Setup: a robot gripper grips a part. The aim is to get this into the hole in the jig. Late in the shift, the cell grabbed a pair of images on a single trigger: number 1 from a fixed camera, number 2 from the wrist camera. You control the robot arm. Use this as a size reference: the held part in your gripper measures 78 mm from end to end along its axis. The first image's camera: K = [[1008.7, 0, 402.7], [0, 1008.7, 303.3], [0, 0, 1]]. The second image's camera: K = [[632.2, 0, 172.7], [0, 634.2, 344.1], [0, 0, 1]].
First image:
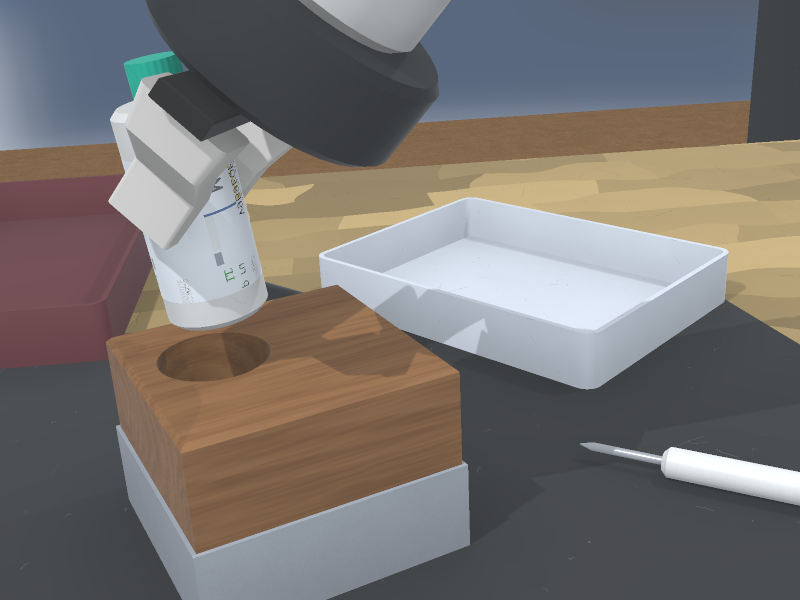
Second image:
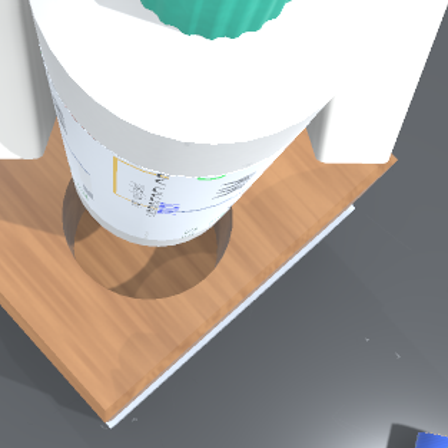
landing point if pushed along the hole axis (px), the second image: (153, 194)

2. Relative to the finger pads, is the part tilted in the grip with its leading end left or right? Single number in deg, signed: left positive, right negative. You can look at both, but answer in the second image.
5.9
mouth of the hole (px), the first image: (213, 355)
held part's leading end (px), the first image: (220, 311)
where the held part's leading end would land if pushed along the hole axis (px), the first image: (226, 358)
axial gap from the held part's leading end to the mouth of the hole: 16 mm
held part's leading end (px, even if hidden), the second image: (155, 163)

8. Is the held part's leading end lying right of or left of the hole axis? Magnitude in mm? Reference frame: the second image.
1 mm right

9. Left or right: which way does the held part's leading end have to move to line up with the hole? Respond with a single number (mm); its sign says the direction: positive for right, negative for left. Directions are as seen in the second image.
-1
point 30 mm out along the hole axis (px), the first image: (202, 267)
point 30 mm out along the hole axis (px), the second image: (151, 157)
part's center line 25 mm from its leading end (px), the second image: (167, 117)
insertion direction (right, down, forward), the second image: [-0.06, 0.11, 0.99]

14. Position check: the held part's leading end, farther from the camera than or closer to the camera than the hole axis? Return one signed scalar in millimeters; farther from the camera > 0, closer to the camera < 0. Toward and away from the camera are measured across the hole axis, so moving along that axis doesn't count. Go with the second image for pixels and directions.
5

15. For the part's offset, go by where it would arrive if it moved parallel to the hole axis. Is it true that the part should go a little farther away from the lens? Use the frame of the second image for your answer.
No
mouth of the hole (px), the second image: (148, 215)

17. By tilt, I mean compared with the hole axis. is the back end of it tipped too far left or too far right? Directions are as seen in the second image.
right

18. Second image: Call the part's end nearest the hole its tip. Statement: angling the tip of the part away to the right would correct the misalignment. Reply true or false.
true
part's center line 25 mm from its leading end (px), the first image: (199, 235)

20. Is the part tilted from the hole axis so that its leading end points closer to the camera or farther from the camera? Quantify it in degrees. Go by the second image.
6.9° farther
